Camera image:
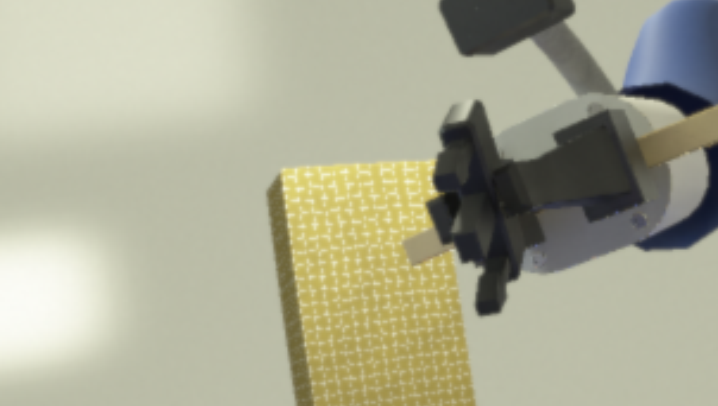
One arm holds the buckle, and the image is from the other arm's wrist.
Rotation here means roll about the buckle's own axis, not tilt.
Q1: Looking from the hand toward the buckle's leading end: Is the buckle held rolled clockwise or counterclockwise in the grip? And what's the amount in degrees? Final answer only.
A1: 15° counterclockwise
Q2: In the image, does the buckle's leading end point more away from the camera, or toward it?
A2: toward
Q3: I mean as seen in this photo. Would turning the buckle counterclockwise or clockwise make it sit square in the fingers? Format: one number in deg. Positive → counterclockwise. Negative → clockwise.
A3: 15
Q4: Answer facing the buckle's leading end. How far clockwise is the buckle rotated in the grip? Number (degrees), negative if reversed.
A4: 15
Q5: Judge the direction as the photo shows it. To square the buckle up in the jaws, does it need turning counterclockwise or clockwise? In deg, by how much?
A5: 15° counterclockwise
